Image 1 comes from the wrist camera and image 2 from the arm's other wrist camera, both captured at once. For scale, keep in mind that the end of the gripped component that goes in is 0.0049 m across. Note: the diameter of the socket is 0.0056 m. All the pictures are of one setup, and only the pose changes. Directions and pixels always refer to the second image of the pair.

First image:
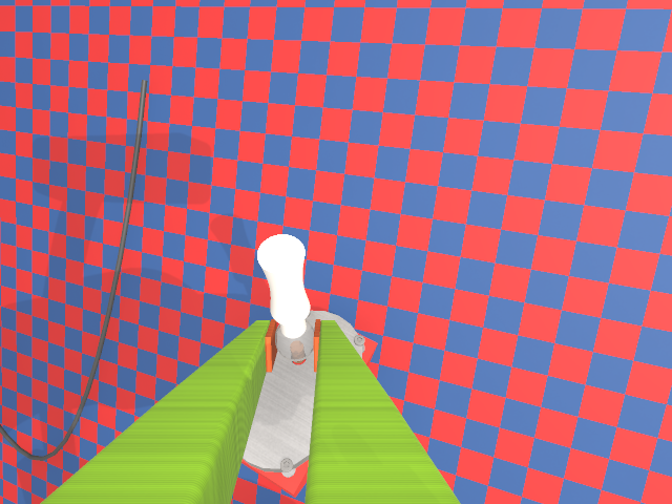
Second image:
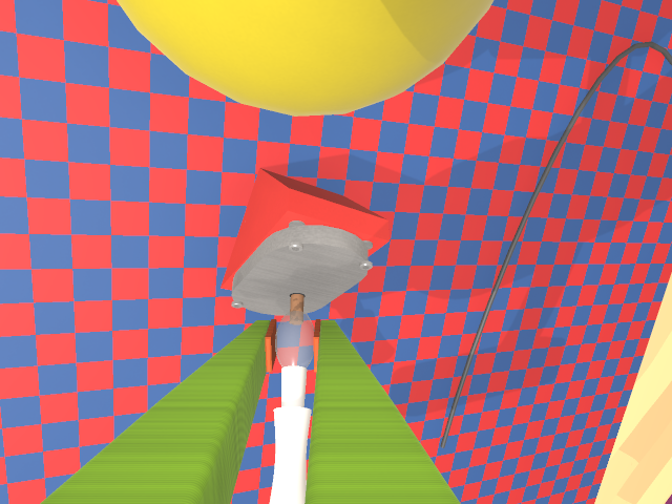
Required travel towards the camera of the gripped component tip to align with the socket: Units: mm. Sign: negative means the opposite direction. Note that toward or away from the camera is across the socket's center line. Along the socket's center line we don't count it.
0.0
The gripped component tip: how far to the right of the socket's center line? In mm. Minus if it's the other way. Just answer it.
0.0
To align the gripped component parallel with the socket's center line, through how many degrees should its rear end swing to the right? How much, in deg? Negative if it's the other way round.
0
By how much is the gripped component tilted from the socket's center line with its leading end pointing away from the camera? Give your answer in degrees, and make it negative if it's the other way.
0
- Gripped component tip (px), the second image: (297, 296)
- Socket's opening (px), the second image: (297, 295)

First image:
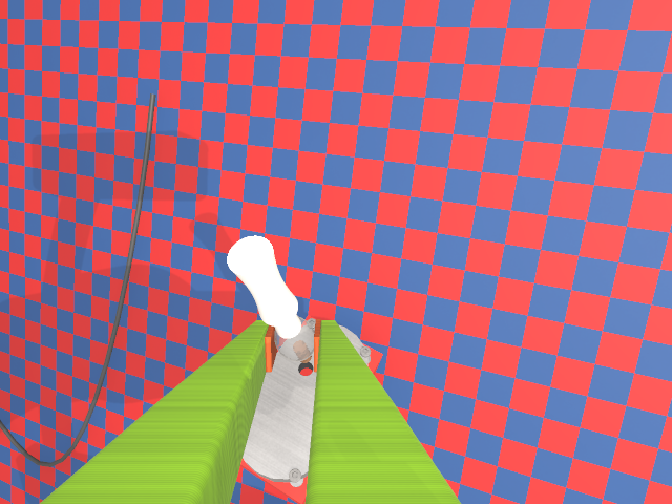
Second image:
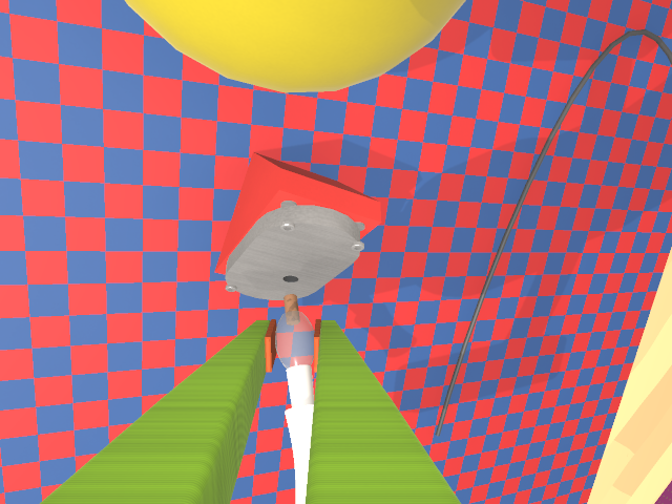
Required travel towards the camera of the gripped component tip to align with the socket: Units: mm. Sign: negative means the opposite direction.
2.2
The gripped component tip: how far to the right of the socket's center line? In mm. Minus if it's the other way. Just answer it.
0.2
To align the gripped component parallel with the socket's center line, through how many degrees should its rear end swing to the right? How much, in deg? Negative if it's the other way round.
-9
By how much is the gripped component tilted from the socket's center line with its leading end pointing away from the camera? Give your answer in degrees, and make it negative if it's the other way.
1
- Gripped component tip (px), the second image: (290, 296)
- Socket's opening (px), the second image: (290, 279)
